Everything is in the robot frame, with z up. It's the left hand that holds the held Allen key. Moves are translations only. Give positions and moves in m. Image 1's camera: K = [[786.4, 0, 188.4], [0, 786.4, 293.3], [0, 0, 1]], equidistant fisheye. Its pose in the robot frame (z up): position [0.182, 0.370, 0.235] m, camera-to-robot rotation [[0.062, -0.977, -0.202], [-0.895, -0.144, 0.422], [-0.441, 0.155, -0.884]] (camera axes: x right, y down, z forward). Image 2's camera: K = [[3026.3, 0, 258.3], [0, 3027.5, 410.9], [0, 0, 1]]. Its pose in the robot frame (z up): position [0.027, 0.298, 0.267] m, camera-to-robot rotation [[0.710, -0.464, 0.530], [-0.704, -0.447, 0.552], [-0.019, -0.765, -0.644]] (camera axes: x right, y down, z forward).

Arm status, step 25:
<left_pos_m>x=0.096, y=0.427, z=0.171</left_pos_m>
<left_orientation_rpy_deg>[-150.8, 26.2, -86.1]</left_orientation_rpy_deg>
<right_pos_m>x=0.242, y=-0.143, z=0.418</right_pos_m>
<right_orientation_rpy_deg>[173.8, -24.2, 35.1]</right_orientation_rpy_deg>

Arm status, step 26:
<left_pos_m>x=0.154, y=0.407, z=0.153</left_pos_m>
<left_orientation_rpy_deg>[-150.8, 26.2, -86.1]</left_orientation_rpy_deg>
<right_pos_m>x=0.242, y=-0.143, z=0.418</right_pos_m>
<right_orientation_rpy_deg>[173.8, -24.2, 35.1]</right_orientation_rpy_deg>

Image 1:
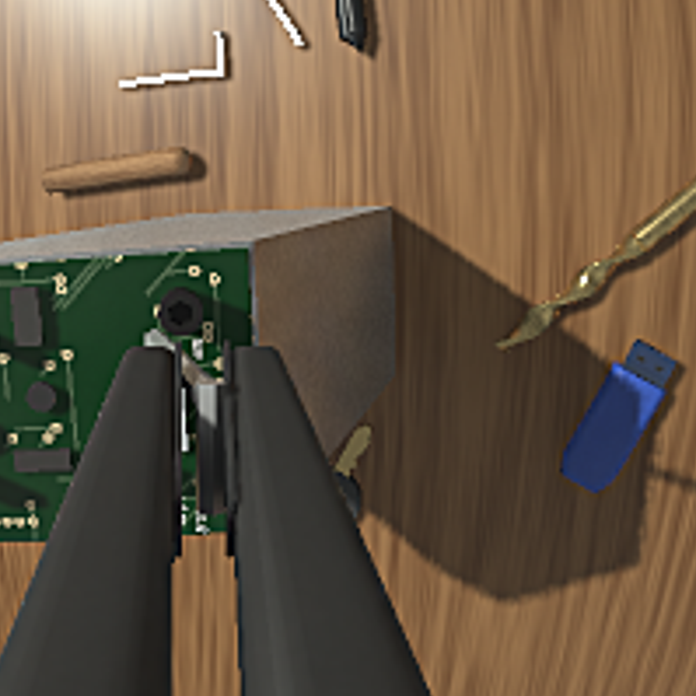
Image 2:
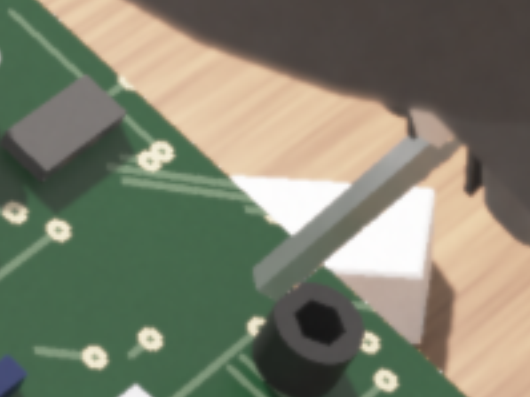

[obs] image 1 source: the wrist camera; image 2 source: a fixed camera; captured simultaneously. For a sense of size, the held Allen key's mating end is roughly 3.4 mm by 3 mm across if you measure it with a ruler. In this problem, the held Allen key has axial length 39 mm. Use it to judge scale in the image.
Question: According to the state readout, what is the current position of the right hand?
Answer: x=0.242, y=-0.143, z=0.418
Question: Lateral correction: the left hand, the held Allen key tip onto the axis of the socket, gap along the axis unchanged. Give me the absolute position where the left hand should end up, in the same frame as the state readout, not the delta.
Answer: x=0.158, y=0.404, z=0.151
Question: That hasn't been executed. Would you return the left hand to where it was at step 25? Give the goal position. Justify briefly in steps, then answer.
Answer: Now at x=0.154, y=0.407, z=0.153
Move by x=-0.058, y=0.020, z=0.018
x: 0.154 - 0.058 = 0.096
y: 0.407 + 0.020 = 0.427
z: 0.153 + 0.018 = 0.171
So: x=0.096, y=0.427, z=0.171
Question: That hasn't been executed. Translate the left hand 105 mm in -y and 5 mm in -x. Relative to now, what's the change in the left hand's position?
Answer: x=-0.005, y=-0.105, z=0.000
